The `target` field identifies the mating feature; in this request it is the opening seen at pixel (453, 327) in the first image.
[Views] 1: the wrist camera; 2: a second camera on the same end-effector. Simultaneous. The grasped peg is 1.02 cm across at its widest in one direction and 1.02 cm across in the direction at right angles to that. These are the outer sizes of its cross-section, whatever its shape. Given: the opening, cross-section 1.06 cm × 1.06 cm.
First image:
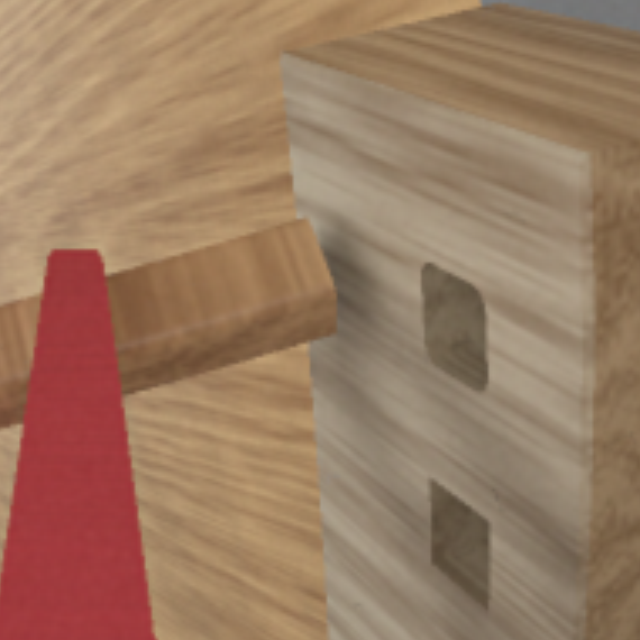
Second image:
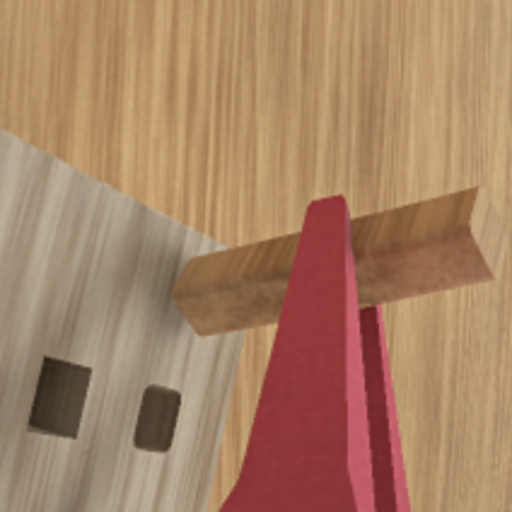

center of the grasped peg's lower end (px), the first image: (321, 275)
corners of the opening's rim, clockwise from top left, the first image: (419, 257), (485, 291), (488, 399), (425, 359)
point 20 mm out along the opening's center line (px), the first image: (260, 391)
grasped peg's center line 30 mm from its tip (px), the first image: (40, 356)
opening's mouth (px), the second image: (158, 419)
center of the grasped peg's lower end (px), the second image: (198, 296)
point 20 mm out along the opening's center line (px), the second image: (267, 444)
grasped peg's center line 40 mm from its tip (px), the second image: (426, 247)
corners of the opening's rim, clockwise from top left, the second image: (145, 382), (183, 391), (169, 454), (130, 448)
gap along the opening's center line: 2.7 mm
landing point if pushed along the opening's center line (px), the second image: (184, 294)
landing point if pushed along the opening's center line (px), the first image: (344, 269)
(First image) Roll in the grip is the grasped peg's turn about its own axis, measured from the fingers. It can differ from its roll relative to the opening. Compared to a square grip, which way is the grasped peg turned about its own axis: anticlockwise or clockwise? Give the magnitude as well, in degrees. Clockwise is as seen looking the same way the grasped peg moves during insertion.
clockwise, 11°
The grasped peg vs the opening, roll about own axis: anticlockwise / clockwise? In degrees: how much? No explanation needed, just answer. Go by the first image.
clockwise, 36°
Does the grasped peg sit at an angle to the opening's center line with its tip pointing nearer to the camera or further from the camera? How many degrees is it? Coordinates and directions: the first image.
nearer, 17°
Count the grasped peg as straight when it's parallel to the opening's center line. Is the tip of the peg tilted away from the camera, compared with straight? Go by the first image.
No
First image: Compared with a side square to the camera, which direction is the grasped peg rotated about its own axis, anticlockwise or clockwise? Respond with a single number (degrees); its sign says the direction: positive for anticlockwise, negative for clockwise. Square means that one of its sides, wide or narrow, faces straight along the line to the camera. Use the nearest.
29
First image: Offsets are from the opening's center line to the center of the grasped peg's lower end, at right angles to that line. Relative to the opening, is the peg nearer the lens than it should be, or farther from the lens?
Farther
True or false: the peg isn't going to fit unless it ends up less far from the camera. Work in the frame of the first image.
True
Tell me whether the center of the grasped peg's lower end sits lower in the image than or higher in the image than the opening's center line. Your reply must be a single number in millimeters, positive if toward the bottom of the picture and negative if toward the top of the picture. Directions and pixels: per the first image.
-8.6
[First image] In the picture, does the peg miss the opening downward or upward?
It misses upward in the picture.
